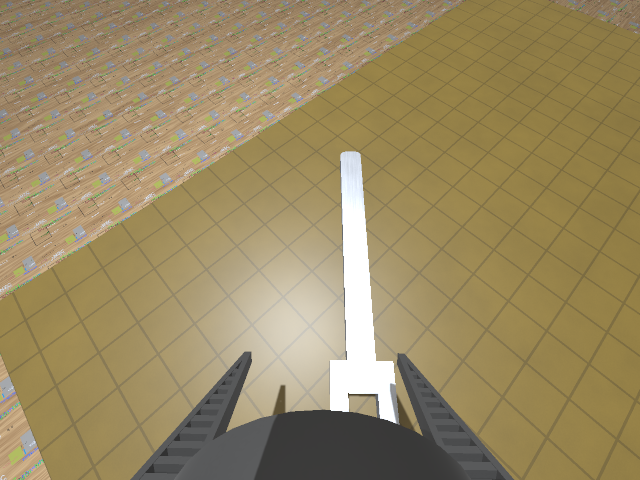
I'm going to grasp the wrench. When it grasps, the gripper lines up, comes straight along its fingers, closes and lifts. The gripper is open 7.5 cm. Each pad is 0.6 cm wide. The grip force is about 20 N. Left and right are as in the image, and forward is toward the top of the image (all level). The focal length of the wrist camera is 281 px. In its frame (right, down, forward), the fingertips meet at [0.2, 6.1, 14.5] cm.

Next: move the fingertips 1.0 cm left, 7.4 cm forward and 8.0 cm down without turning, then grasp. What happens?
A finger hits the wrench on the way in.

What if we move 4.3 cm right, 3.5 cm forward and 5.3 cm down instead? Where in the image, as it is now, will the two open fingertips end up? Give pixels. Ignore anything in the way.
[330, 311] and [432, 312]

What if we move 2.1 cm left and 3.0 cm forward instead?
[219, 299] and [352, 300]

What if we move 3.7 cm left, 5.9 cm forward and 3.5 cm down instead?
[220, 272] and [323, 273]
